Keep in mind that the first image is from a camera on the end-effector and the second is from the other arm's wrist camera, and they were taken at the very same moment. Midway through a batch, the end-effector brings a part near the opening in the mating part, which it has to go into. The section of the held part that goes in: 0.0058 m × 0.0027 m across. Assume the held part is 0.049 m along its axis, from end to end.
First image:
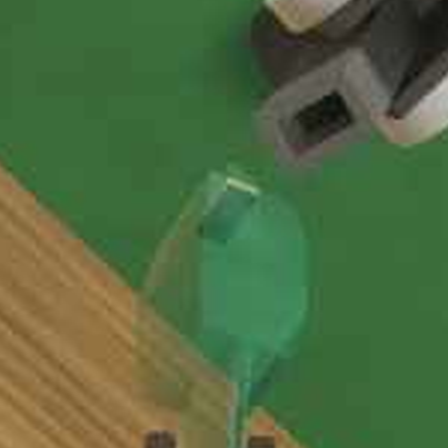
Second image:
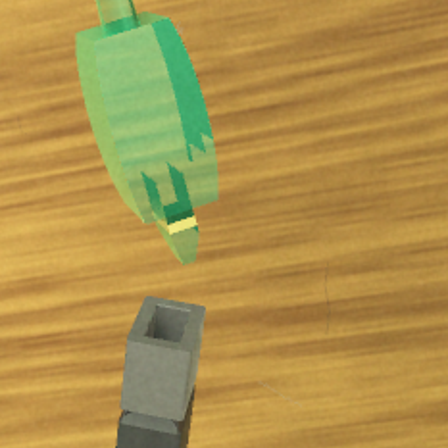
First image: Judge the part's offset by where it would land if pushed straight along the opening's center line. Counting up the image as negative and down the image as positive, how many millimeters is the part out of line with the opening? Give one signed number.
+4 mm

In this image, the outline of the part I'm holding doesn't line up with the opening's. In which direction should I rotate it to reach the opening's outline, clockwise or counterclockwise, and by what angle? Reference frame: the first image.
Clockwise, 26°.

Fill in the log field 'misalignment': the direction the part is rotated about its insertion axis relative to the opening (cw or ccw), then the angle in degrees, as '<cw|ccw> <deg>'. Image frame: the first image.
ccw 26

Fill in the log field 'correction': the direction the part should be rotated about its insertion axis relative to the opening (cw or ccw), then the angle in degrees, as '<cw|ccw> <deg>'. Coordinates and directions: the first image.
cw 26

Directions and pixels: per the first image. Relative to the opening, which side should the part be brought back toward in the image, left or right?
Right

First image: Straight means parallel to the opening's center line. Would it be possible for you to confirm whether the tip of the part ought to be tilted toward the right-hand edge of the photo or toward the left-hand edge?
It ought to be tilted toward the right-hand edge.

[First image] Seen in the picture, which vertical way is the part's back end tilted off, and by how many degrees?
Down, 18°
